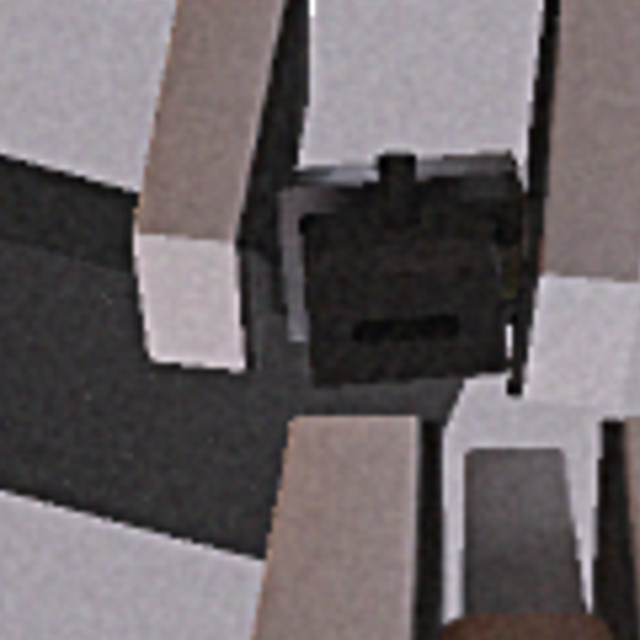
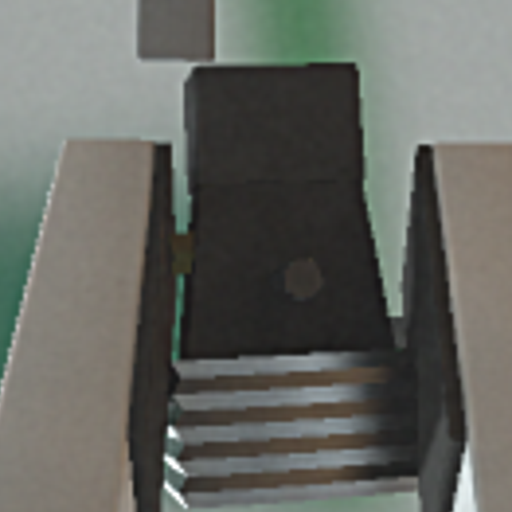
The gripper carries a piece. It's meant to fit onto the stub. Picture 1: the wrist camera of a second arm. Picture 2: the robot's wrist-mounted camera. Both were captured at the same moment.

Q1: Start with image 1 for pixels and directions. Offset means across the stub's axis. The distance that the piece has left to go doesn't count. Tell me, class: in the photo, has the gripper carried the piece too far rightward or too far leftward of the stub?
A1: It has carried it too far leftward.
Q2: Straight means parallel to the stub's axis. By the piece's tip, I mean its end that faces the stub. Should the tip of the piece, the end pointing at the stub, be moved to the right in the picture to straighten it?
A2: No
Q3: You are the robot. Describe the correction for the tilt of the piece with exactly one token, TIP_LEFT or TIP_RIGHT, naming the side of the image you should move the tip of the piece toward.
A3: TIP_LEFT
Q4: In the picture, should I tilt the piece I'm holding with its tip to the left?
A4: Yes
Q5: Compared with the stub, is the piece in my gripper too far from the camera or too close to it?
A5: It's too close to the camera.
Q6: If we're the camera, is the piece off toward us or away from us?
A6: toward us
